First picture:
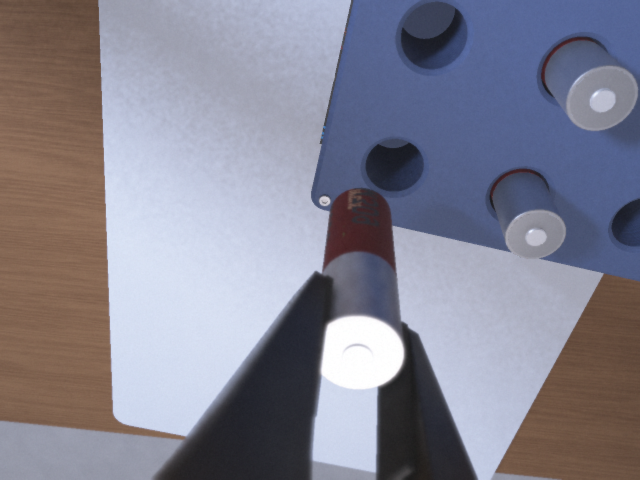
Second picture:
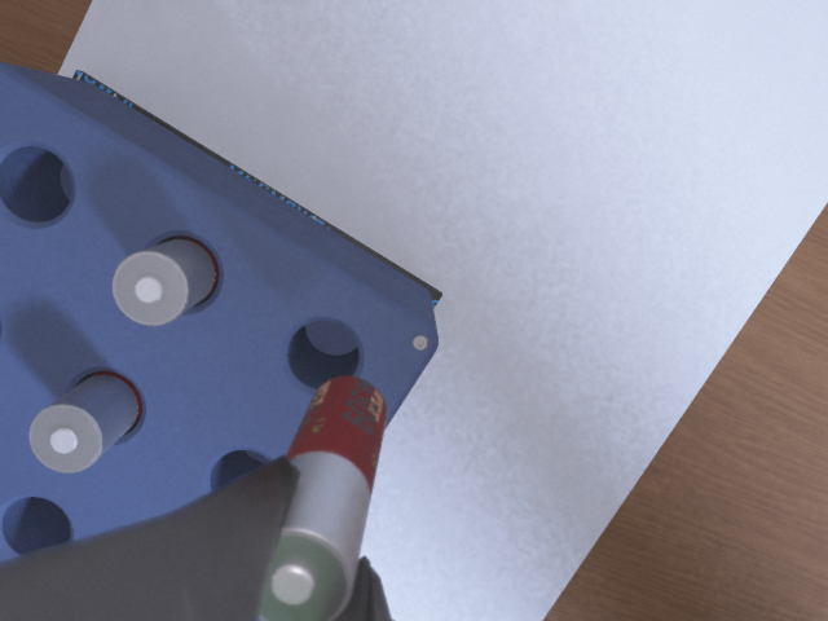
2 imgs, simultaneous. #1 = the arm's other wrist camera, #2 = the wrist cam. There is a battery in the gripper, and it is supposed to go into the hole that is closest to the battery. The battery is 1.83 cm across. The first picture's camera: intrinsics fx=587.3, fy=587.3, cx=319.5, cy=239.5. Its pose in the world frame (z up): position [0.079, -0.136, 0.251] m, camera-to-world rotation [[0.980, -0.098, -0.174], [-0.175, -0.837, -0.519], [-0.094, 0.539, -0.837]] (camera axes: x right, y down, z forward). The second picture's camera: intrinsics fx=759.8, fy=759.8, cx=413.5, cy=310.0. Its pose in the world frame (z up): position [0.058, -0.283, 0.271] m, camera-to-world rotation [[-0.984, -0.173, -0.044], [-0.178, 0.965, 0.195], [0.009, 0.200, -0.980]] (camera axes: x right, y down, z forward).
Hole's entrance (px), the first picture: (394, 168)
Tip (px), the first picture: (360, 215)
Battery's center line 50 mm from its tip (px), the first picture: (358, 311)
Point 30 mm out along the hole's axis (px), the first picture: (395, 211)
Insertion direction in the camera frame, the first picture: [0.09, -0.54, 0.84]
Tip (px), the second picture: (348, 411)
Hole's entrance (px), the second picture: (322, 357)
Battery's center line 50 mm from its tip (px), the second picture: (310, 528)
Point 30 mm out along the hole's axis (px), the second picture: (308, 389)
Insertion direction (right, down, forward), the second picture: [-0.01, -0.20, 0.98]
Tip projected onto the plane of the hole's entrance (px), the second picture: (357, 371)
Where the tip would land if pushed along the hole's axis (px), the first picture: (363, 165)

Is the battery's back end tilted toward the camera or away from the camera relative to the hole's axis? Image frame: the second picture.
Away

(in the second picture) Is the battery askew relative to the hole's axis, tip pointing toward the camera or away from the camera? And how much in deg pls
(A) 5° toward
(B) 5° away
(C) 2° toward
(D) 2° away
A

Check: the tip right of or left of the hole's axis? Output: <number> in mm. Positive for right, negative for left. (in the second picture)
10.6

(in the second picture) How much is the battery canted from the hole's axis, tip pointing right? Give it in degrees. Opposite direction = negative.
2

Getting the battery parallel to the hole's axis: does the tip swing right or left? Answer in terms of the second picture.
Left

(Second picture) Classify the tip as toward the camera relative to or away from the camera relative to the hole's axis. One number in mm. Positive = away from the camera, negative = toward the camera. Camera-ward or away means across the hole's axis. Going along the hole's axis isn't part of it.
0.8

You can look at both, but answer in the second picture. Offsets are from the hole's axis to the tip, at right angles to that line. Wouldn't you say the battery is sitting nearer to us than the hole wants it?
No
